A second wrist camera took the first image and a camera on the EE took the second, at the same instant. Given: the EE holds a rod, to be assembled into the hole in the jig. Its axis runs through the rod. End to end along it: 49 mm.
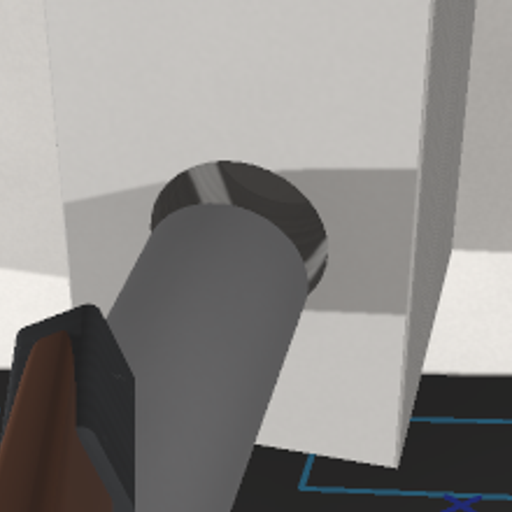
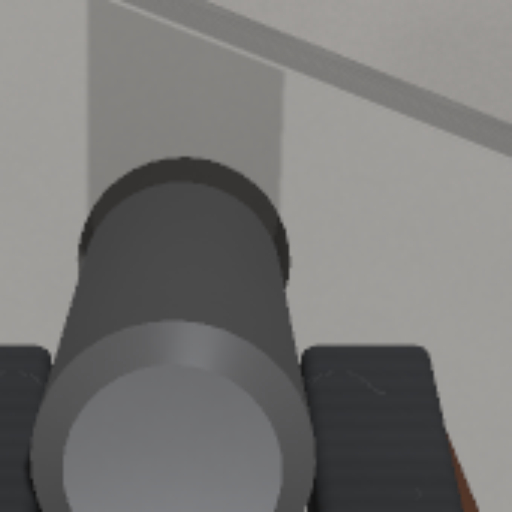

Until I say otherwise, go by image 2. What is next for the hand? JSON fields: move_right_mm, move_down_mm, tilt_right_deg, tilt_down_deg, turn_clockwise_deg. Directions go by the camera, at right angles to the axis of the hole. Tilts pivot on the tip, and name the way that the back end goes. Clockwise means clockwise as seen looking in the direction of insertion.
{"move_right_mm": 0.2, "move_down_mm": -0.2, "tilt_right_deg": 0, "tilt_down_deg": 0, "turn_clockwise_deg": 0}
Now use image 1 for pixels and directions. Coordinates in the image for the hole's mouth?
[237, 240]
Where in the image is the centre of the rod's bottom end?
[229, 263]
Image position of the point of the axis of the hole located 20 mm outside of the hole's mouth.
[182, 361]
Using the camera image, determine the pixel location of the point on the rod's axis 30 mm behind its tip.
[139, 467]
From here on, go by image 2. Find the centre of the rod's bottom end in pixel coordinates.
[181, 274]
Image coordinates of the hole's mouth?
[183, 261]
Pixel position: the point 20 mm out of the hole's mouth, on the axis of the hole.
[183, 319]
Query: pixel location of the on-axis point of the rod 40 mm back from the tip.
[174, 420]
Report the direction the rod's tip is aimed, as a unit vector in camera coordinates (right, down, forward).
[0.01, -0.17, 0.99]
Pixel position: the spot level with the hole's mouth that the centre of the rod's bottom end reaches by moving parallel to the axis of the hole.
[181, 263]
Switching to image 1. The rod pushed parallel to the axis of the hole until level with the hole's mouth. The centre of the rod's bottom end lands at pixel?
[240, 241]
